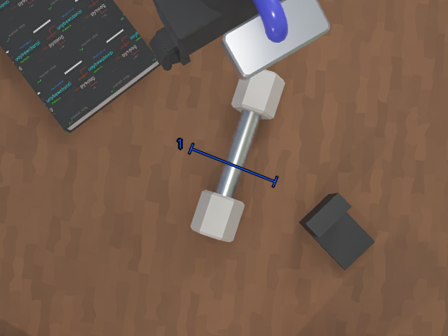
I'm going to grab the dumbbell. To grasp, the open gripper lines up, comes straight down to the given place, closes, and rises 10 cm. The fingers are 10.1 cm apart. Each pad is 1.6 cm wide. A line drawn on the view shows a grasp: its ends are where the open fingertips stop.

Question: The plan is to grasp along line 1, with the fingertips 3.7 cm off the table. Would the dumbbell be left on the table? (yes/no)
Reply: yes
